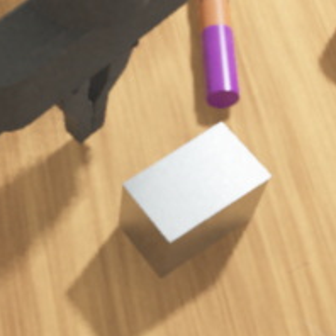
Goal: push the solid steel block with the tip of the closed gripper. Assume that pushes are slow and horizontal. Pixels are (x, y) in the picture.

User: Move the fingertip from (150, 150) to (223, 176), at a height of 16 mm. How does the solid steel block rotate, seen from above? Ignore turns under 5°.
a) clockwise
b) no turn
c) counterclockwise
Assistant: a
